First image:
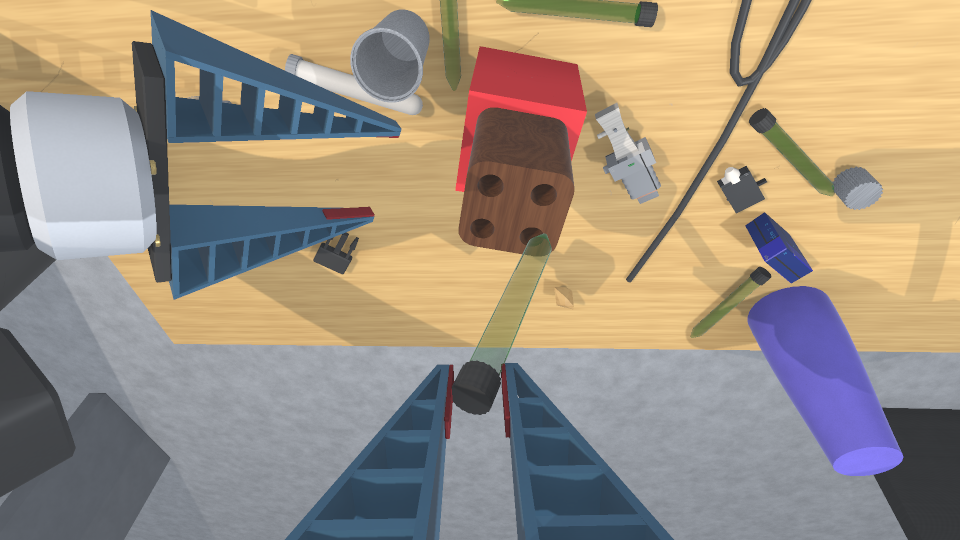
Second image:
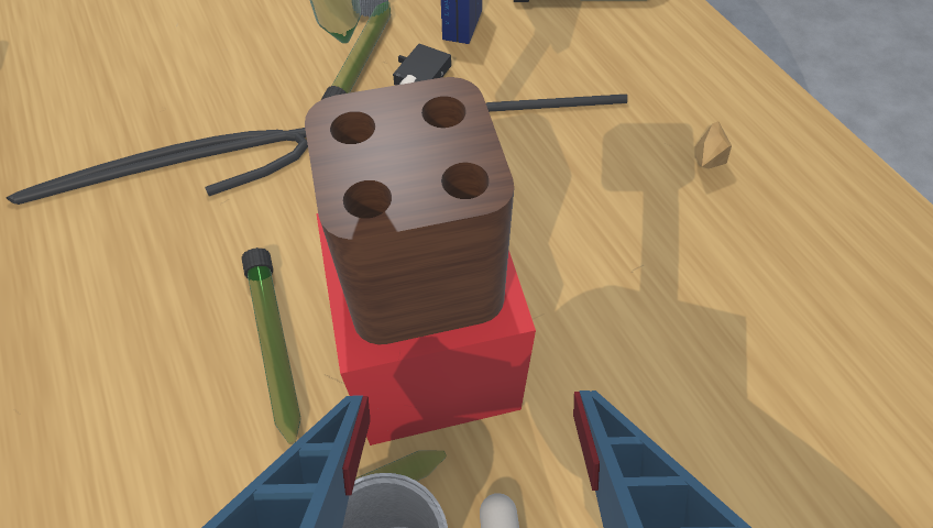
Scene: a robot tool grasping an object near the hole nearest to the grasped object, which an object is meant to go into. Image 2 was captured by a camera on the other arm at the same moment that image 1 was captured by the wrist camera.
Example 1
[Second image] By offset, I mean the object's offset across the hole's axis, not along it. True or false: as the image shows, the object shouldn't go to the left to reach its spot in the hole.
False

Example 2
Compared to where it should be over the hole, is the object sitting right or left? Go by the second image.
right

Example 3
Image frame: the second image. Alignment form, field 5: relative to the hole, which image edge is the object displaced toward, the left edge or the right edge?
Right edge

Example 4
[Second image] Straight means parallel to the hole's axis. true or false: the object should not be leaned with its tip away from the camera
true

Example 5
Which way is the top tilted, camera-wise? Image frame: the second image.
Toward the camera.

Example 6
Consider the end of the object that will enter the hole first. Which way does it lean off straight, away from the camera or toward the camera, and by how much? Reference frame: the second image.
Away from the camera, 16°

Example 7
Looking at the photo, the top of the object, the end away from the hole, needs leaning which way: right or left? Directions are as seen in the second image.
right

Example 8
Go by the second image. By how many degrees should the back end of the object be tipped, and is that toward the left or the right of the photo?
3°, toward the right.
